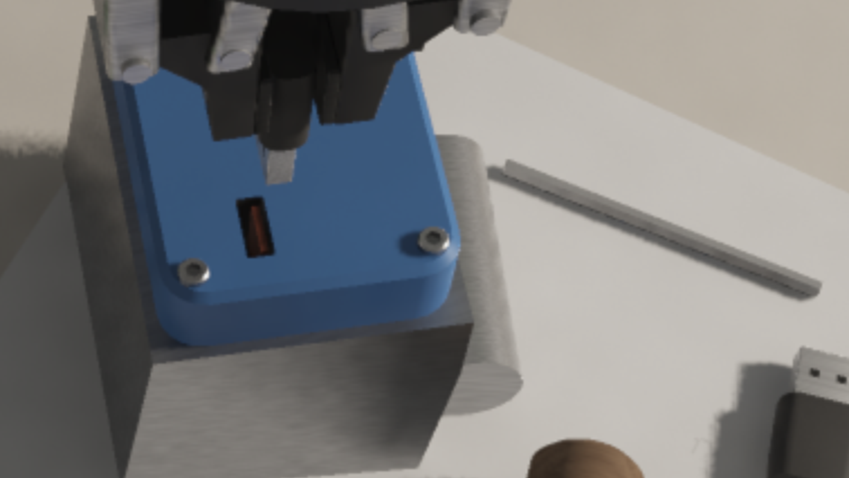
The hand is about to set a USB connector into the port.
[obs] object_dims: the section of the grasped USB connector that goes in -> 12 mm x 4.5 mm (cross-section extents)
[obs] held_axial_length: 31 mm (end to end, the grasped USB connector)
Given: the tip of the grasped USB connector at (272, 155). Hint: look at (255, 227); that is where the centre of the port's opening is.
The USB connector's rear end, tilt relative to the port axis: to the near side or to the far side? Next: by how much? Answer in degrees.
0°
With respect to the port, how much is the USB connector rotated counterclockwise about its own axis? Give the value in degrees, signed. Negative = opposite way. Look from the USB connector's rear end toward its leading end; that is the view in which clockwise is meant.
0
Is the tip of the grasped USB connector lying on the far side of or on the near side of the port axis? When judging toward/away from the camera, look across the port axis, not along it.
Far side
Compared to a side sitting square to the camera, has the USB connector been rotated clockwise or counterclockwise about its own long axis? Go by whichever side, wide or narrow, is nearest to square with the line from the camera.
Counterclockwise
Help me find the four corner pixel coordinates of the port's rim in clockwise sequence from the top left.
(234, 199), (263, 195), (276, 254), (247, 258)
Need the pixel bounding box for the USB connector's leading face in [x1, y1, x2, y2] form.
[252, 124, 292, 186]
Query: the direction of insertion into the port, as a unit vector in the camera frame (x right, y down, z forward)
[0.08, 0.44, 0.90]
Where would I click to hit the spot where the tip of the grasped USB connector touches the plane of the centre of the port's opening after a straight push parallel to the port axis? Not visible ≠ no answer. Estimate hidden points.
(264, 219)
